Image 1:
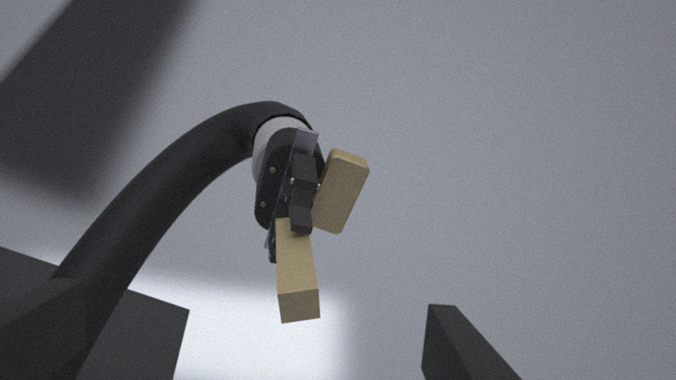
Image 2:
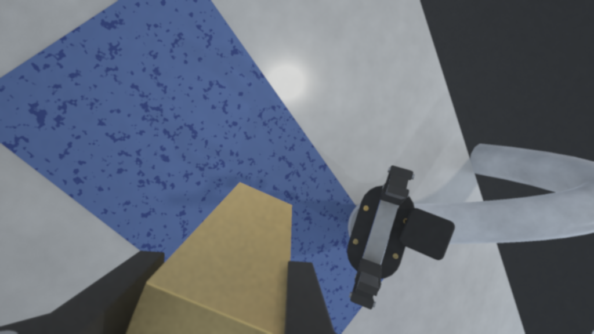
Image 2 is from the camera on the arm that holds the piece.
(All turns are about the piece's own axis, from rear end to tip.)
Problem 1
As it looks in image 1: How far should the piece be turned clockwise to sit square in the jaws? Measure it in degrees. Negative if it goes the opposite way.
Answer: 20

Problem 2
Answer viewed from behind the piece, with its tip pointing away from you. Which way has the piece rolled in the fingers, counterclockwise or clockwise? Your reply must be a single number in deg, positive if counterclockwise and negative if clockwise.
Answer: -20
